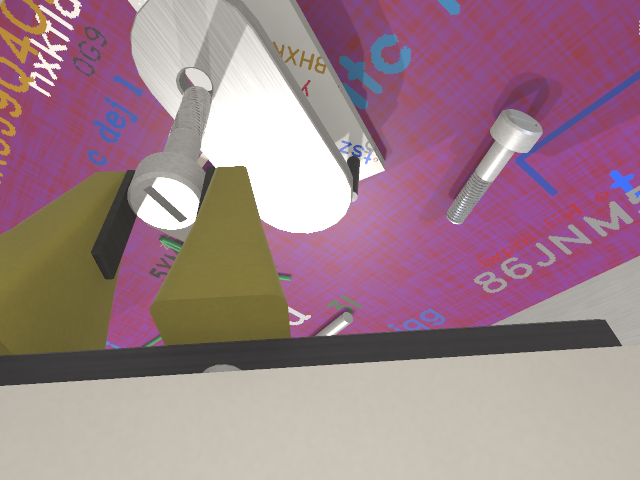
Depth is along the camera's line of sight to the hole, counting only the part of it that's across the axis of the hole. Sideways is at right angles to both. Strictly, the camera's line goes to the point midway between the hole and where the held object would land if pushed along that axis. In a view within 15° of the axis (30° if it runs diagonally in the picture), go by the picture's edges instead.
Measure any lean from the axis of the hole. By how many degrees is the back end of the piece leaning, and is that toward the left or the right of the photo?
7°, toward the right.
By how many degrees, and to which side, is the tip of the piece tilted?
7° to the left
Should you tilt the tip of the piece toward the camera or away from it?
toward
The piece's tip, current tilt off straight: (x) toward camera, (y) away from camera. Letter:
y
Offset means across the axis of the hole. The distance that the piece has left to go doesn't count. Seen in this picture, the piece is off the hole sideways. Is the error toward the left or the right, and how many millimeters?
Toward the right, 2.6 mm
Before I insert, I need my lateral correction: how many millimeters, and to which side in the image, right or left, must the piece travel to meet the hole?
2.6 mm, left
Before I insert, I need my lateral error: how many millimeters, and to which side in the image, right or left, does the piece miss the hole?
2.6 mm, right
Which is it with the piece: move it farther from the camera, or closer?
Move it closer to the camera, 1.8 mm.
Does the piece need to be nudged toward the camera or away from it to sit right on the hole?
Toward it
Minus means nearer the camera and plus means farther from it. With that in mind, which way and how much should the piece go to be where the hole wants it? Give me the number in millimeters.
-1.8 mm
